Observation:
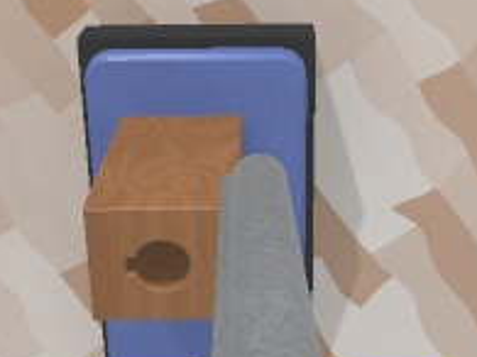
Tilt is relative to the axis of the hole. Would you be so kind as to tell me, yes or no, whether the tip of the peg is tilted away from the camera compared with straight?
Yes

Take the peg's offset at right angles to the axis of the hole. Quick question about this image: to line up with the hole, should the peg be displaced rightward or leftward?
It should be displaced leftward.

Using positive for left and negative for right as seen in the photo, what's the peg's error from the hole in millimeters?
-13.2 mm

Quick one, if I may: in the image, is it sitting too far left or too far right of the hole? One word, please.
right

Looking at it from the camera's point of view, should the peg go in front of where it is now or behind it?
behind
